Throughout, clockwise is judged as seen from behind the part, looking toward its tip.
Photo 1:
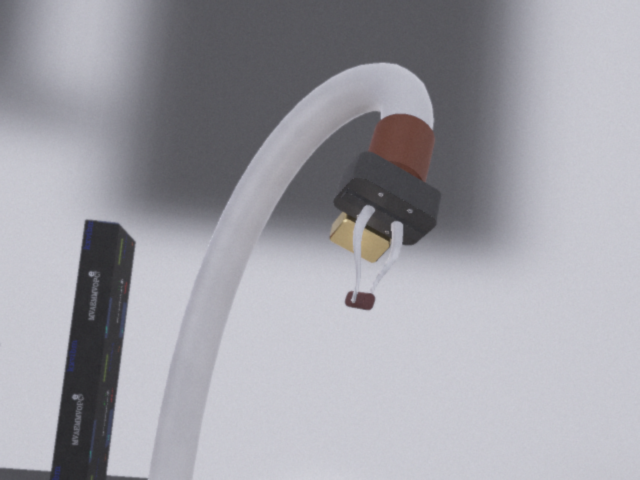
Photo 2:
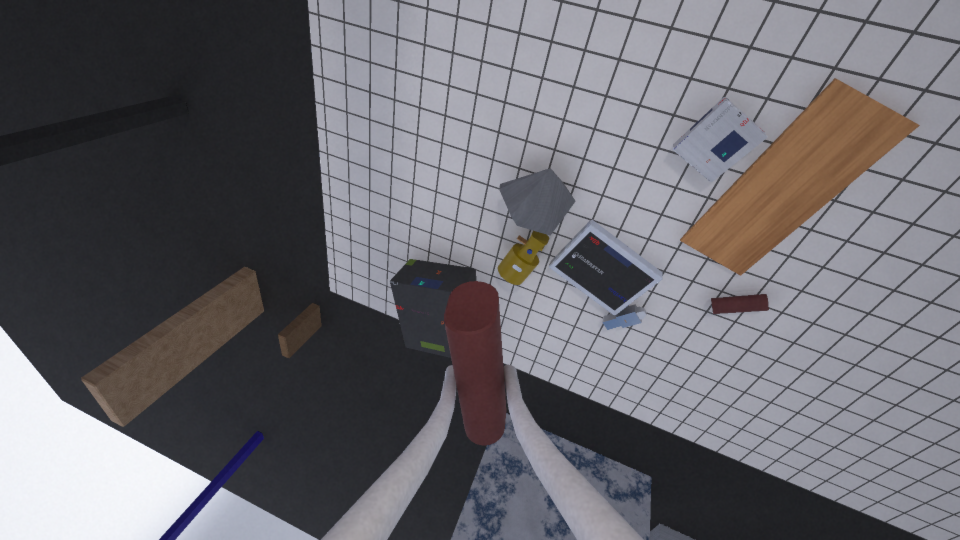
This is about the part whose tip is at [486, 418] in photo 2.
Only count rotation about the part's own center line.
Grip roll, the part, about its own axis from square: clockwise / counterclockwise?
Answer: clockwise

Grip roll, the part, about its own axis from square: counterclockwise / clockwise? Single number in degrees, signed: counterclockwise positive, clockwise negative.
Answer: -7

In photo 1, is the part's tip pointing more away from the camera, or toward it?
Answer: toward
